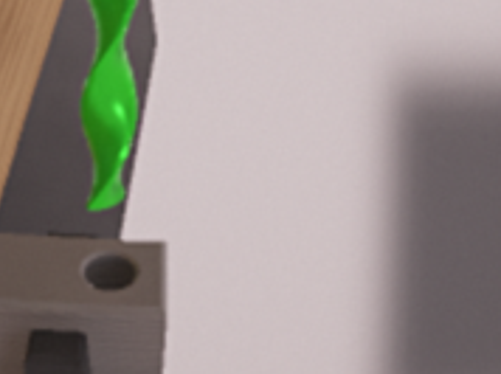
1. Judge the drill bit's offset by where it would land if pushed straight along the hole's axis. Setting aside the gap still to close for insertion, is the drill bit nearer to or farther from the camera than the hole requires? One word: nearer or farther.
nearer
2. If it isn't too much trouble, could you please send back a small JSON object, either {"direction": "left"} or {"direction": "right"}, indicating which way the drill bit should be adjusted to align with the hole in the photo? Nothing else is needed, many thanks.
{"direction": "right"}
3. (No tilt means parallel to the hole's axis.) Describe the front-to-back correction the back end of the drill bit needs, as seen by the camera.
Leaning toward the camera
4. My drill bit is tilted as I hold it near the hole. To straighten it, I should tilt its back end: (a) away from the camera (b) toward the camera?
b
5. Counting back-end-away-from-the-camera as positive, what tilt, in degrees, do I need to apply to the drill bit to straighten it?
-14 degrees
